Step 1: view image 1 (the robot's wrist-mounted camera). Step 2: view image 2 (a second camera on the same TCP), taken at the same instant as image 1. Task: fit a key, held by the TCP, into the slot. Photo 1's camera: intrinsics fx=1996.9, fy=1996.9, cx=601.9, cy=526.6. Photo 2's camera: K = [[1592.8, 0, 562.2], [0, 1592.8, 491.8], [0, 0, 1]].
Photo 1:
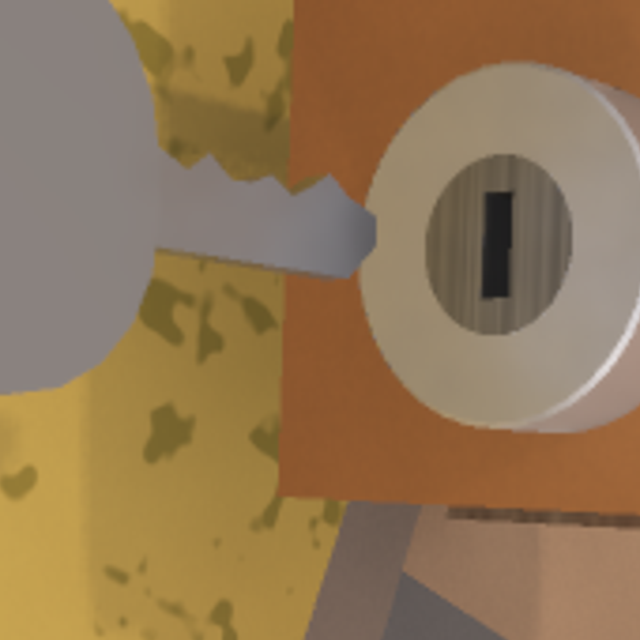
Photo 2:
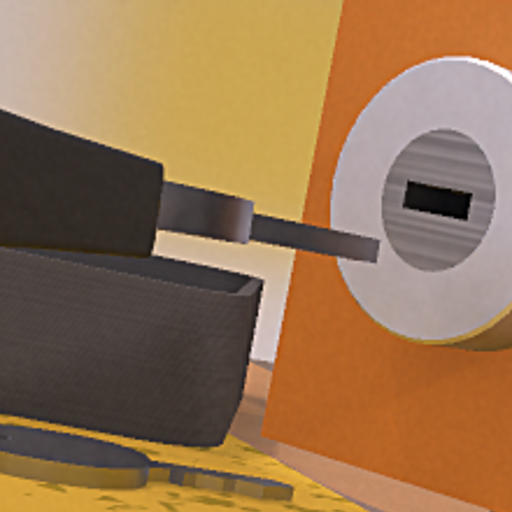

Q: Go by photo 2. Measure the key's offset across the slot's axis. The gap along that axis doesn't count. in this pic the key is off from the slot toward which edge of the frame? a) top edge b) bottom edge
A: b
